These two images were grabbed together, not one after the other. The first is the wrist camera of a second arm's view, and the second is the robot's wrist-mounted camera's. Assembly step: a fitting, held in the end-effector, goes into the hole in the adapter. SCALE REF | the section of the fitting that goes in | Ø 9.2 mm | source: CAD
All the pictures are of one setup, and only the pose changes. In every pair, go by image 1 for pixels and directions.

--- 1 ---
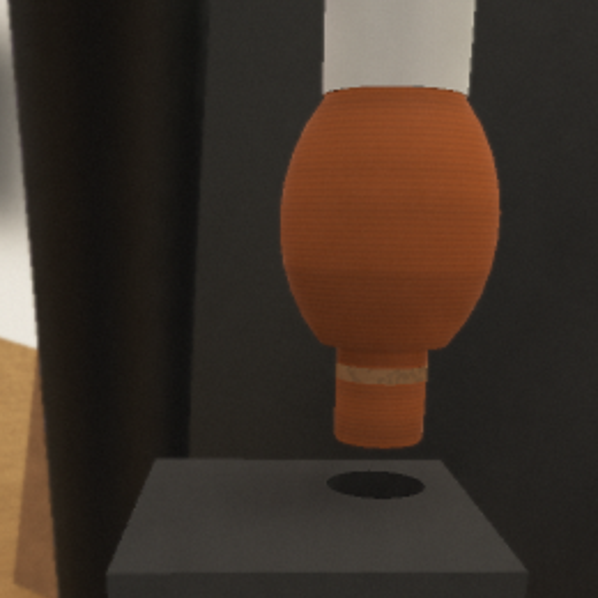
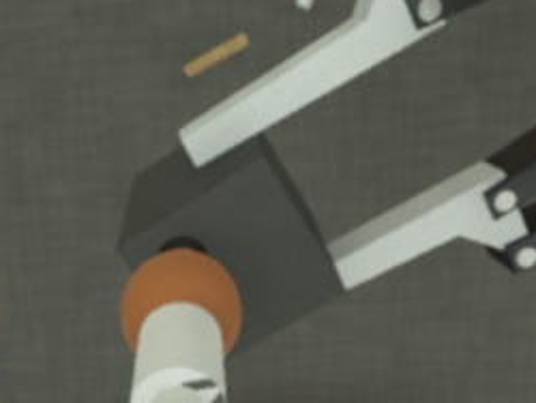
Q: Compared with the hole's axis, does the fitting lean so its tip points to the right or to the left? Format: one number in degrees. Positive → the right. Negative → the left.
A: 0
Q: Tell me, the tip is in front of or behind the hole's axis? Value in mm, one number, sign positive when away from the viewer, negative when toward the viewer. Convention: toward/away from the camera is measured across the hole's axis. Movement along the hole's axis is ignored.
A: 0
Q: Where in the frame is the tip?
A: (377,437)
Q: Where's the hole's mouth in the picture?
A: (375,484)

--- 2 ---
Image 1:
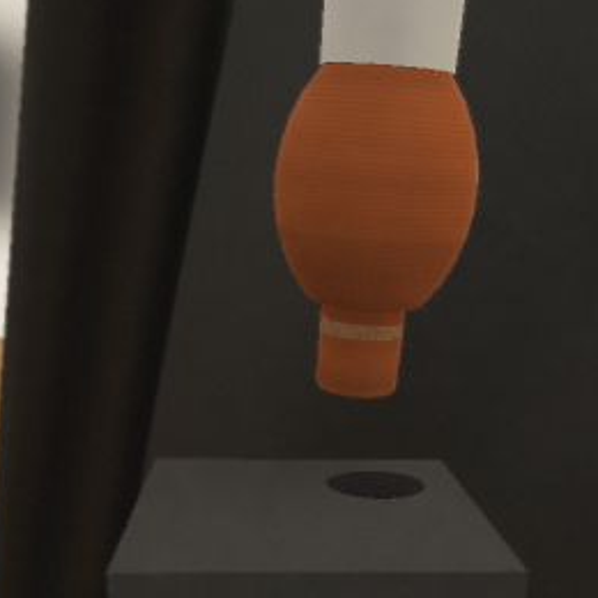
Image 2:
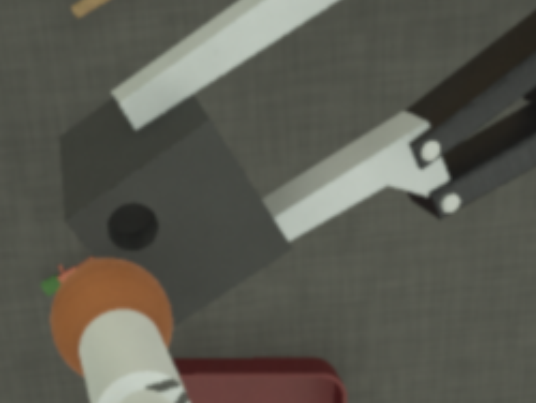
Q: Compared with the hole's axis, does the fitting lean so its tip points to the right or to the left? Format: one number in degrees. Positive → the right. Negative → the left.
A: -3
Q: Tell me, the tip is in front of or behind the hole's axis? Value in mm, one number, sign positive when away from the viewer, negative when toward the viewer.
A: 10
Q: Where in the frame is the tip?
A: (355,386)
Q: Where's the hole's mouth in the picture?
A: (375,484)
